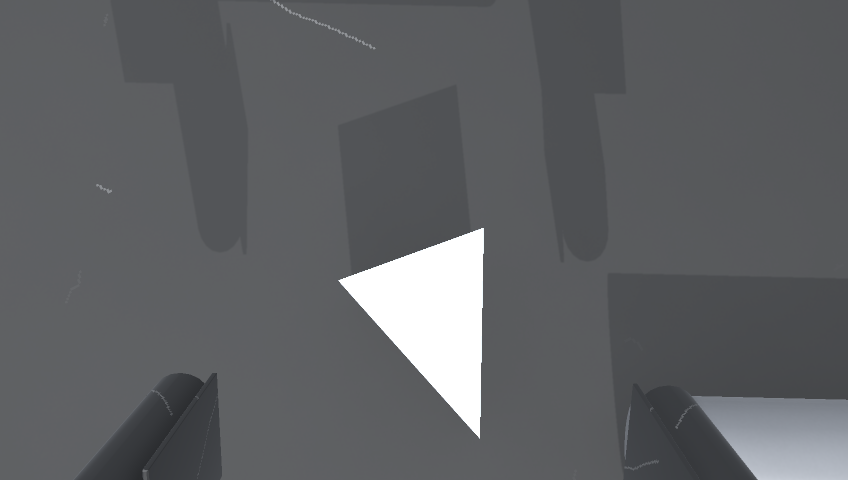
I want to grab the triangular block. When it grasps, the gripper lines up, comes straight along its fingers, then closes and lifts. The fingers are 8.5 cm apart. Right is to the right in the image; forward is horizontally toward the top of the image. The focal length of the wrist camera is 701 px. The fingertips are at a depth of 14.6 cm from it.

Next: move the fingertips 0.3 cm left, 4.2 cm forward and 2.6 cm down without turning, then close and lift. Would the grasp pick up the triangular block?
Yes

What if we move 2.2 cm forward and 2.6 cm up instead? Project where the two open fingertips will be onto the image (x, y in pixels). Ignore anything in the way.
(184, 306) and (662, 318)

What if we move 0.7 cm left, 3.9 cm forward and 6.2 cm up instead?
(51, 152) and (689, 167)
